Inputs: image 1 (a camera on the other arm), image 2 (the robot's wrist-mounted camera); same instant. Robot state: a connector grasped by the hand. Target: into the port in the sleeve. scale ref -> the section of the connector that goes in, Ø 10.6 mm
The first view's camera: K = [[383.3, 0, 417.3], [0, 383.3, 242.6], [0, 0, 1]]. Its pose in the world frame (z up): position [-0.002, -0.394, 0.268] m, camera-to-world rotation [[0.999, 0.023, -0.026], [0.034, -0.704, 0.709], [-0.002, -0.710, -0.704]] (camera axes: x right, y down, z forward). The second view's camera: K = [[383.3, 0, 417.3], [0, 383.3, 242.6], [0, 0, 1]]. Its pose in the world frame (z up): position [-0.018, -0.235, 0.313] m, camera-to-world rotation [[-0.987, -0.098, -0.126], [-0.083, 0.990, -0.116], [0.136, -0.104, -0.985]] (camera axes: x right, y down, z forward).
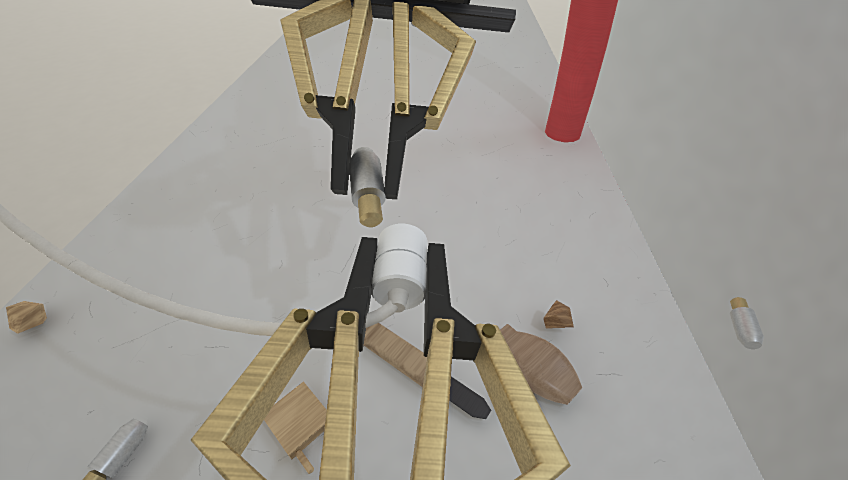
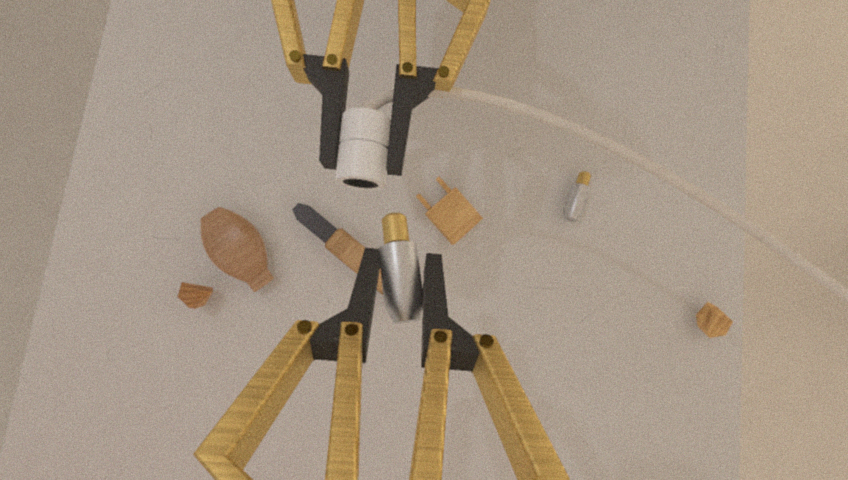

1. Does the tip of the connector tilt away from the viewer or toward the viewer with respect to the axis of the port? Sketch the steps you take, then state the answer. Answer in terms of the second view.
If it were straight, the connector would be seen about 80° from end-on
It's seen about 69° from end-on
Its rear end leans 80 - 69 = 11° toward the viewer, so its tip points away from the viewer
Final answer: away
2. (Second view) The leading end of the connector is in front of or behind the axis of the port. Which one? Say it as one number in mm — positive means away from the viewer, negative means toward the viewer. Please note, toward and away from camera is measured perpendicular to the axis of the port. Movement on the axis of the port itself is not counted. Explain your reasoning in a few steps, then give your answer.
The second view: tip at [393, 215], port at [360, 183]
The first view: tip at [371, 222], port at [403, 241]
Let g be the gap along the axis, d the offset away from the second view's camera, and s the offset to the right in the second view
s ≈ 15.1 mm
In the second view it looks 11.5 mm out along the axis: 0.97 g + 0.24 d - 0.01 s = 11.5
In the first view it looks 7.2 mm out along the axis: 0.7 g - 0.72 d - 0.06 s = 7.2
Solving: g = 11.9 mm, d = 0.3 mm
Final answer: 0.3
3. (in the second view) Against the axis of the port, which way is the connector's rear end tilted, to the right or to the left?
right
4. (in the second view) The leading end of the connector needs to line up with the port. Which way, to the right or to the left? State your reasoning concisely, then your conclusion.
Tip at [393, 215], port at [360, 183]
Gap along the axis ≈ 12.0 mm
Pushed straight in, it lands at [396, 187]
Its miss has a component of 35.9 px to the right
Scale that way ≈ 2.38 px/mm
Offset = 35.9 / 2.38 = 15.1 mm
Final answer: left
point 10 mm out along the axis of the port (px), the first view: [404, 225]
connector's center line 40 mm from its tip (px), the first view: [364, 160]
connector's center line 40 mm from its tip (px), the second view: [405, 310]
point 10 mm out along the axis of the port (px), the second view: [358, 206]
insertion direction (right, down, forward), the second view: [0.08, -0.99, 0.11]
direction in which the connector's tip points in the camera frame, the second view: [-0.13, -0.95, 0.28]
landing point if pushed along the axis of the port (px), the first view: [368, 240]
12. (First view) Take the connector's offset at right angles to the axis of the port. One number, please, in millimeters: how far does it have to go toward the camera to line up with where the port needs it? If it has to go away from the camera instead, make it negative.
+2.5 mm
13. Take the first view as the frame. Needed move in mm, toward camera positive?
2.5 mm
